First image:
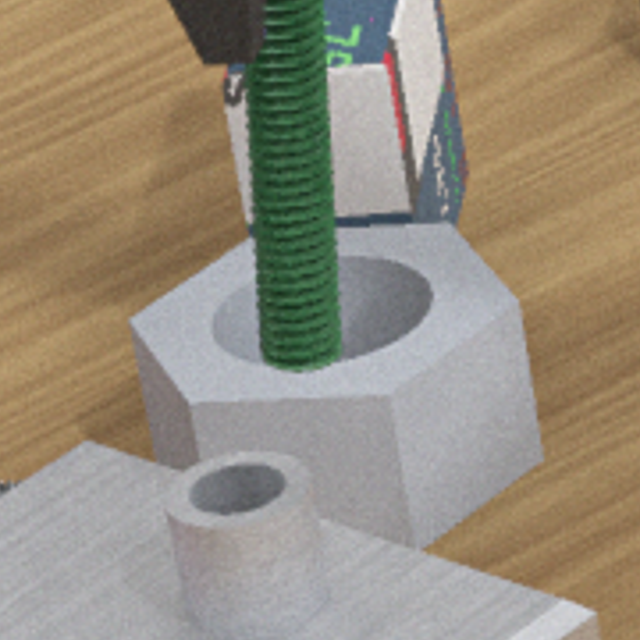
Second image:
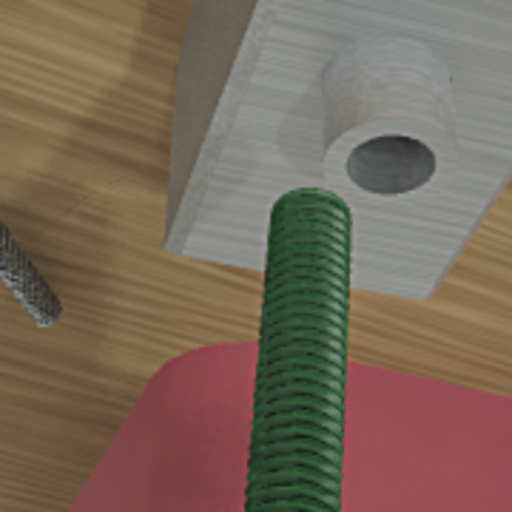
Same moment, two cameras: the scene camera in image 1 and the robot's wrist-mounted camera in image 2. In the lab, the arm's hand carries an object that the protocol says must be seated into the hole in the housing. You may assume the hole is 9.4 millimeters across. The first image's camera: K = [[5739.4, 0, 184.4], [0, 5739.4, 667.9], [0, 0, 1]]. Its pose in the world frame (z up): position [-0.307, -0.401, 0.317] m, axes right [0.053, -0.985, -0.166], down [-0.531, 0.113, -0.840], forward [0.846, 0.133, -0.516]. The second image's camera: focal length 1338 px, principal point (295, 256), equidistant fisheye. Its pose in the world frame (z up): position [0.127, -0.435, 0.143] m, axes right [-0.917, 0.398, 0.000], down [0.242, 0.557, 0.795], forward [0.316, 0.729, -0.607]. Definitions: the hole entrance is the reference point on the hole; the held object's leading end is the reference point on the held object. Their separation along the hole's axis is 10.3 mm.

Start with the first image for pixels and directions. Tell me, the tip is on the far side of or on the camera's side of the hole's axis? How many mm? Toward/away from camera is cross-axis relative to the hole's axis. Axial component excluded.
far side, 5 mm
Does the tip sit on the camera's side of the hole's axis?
no
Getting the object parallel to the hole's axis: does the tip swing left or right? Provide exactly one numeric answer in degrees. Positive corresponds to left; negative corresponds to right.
-6
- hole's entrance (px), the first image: (237, 488)
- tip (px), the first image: (301, 354)
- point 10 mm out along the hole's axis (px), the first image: (219, 397)
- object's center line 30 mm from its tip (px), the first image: (285, 64)
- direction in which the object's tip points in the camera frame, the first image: [0.06, 0.85, 0.52]
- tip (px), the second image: (311, 214)
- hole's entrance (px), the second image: (391, 165)
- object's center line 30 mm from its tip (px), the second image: (294, 478)
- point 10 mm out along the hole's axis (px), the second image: (395, 241)
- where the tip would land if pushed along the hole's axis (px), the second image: (310, 135)
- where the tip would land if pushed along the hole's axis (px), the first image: (318, 448)
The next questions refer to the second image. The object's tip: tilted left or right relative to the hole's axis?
right
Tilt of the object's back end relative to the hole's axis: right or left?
left
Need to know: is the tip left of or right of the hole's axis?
left
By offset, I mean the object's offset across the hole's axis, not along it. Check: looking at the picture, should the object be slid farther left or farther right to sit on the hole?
Farther right
